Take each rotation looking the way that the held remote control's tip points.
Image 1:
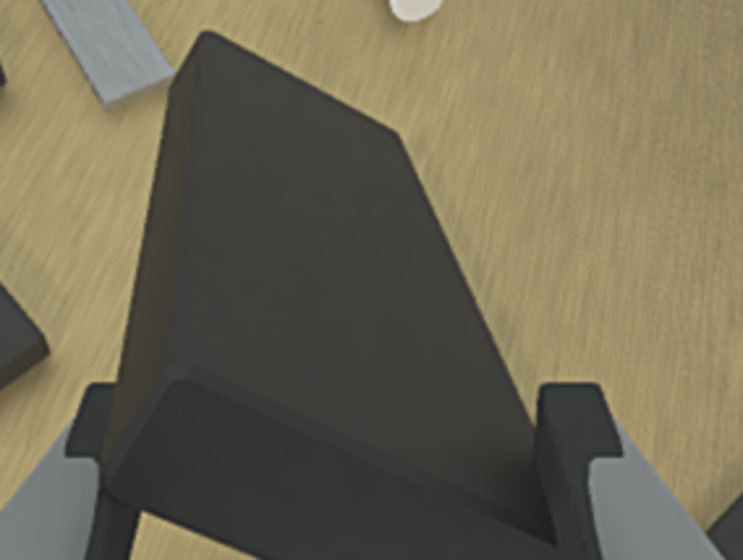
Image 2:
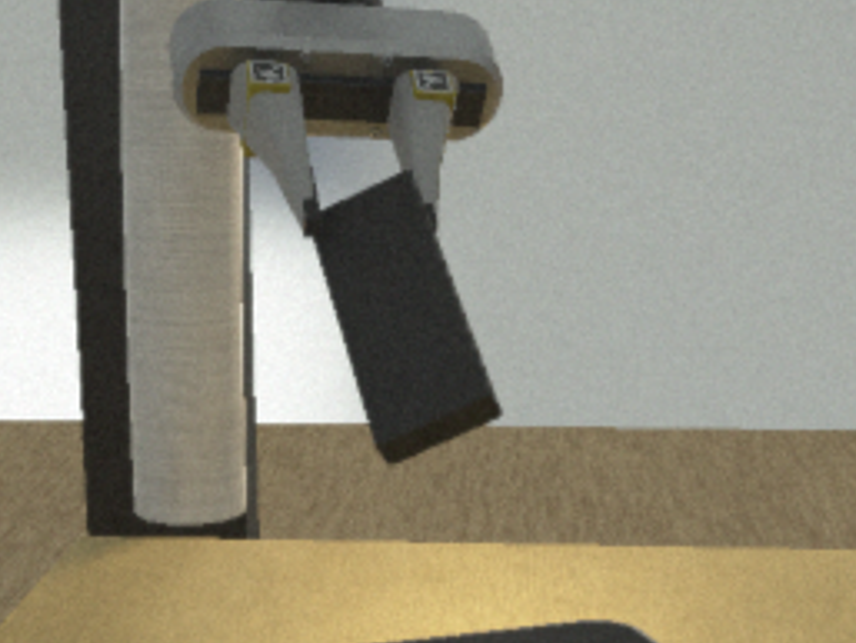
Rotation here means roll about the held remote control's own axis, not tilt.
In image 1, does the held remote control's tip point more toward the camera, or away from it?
Away
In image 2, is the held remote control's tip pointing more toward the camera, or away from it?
Toward
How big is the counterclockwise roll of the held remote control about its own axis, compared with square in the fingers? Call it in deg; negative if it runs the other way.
-31.0
